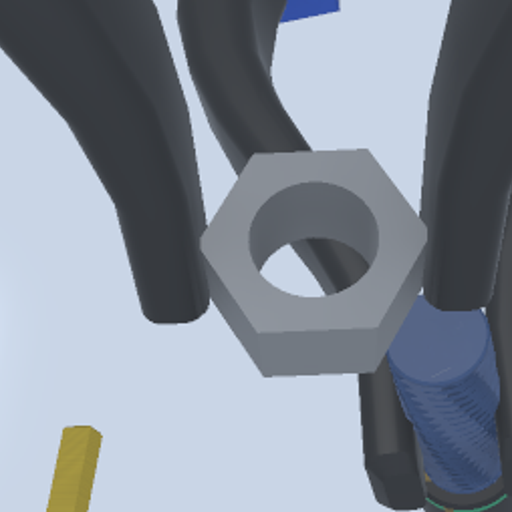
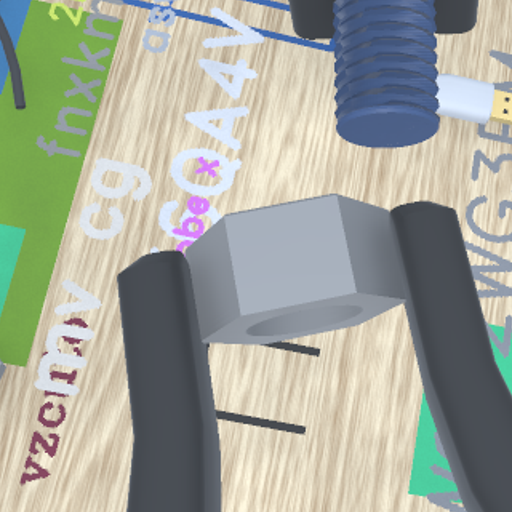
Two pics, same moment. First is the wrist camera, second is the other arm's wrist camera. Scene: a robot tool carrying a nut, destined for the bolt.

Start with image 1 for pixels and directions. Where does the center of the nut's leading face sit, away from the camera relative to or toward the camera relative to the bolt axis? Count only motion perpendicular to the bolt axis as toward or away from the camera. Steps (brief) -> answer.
Image 1: leading end at (315, 290), bolt at (436, 336)
Image 2: leading end at (287, 228), bolt at (387, 131)
Let g be the gap along the axis, d the offset away from image 1's camera, and s the offset to the right in image 1
s ≈ -10.5 mm
In image 1 it looks 7.6 mm out along the axis: 0.46 g + 0.89 d + 0.07 s = 7.6
In image 2 it looks 10.0 mm out along the axis: 0.93 g - 0.36 d - 0.07 s = 10.0
Solving: g = 11.3 mm, d = 3.5 mm
Answer: Away
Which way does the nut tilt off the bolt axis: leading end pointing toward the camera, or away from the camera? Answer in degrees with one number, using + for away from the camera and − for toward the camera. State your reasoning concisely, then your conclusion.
If it were straight, the nut would be seen about 31° from end-on
It's seen about 28° from end-on
Its back end leans 31 - 28 = 3° toward the camera, so its leading end points away from the camera
Answer: +3
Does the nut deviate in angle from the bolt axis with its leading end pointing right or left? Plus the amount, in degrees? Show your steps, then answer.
Leading end at (315, 290)
10 mm back along its center line: (313, 239)
If it were straight, that would be at (294, 240)
The difference has a component of 18.0 px right
At about 10.57 px/mm, that's 18.0 / 10.57 = 1.7 mm
Its back end leans asin(1.7 / 10) = 10° that way, so its leading end points left
Answer: Left, 10 degrees
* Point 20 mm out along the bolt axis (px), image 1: (413, 241)
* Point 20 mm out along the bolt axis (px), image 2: (393, 308)
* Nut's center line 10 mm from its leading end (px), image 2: (304, 319)
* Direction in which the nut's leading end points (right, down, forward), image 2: [-0.20, -0.94, 0.27]
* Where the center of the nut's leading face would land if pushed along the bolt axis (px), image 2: (287, 129)
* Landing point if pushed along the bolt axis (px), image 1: (335, 339)
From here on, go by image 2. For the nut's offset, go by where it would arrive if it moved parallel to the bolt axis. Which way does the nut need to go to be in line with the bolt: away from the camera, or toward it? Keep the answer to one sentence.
It needs to go away from the camera.
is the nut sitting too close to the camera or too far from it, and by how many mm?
too close to the camera, 0.9 mm
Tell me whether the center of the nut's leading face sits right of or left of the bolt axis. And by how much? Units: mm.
Left, 11.1 mm
